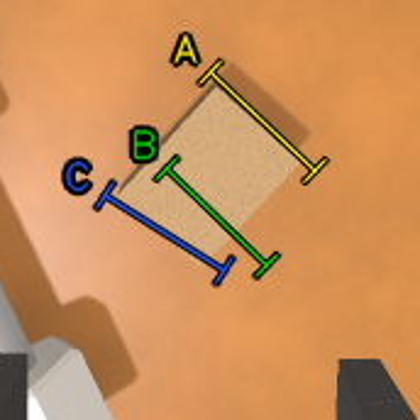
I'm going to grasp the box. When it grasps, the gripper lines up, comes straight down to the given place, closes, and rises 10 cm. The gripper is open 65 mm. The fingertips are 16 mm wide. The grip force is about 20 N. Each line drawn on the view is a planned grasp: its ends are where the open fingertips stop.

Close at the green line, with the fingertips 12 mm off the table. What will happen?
A finger hits the box on the way in.
